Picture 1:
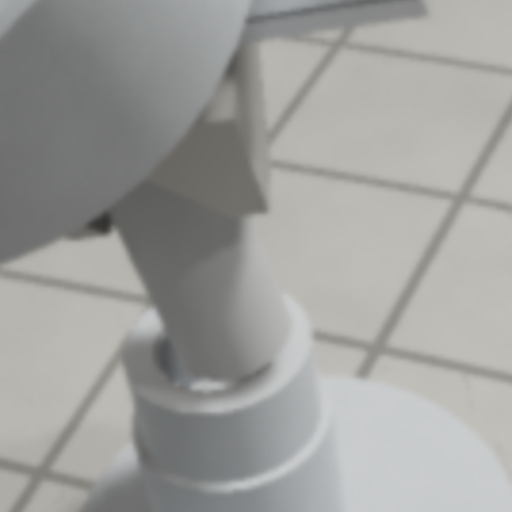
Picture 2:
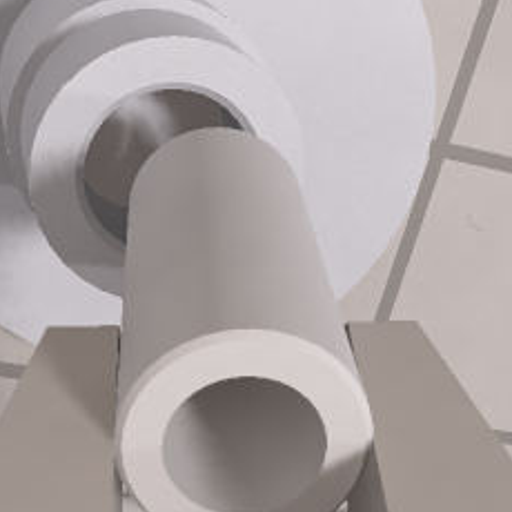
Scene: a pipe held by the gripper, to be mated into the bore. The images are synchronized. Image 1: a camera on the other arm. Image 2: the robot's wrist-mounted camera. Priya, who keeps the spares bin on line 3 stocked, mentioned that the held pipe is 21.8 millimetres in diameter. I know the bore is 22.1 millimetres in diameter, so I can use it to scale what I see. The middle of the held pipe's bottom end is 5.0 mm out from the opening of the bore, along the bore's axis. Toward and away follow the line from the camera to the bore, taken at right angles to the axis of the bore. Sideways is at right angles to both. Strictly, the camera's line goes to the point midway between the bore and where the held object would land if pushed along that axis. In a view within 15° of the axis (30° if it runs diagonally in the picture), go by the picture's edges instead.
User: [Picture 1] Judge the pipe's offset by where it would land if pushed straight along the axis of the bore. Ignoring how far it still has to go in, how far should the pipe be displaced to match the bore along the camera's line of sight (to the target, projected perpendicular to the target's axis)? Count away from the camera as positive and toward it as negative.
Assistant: +4.5 mm
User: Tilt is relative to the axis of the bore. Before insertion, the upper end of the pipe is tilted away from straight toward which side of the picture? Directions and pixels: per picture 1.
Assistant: Left
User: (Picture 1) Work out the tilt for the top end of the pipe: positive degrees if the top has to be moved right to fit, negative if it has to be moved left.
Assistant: +10°
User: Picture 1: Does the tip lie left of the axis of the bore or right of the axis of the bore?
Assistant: right
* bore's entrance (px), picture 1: [216, 344]
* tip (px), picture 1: [234, 337]
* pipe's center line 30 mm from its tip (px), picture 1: [181, 217]
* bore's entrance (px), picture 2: [171, 176]
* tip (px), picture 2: [216, 210]
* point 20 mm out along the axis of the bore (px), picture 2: [202, 231]
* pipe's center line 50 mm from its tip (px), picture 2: [242, 430]
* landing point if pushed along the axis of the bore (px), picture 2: [207, 197]
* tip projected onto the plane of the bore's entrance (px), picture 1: [238, 356]
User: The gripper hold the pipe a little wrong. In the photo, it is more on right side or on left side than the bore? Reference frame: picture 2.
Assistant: Right side
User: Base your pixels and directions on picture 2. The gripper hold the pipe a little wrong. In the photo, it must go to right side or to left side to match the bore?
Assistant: Left side
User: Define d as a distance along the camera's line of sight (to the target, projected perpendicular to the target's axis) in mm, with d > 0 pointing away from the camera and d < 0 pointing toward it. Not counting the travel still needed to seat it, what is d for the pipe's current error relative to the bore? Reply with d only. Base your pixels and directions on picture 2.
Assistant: 5.1
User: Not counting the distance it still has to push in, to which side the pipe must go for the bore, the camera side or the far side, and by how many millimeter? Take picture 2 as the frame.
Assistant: To the camera side, 5.1 mm.
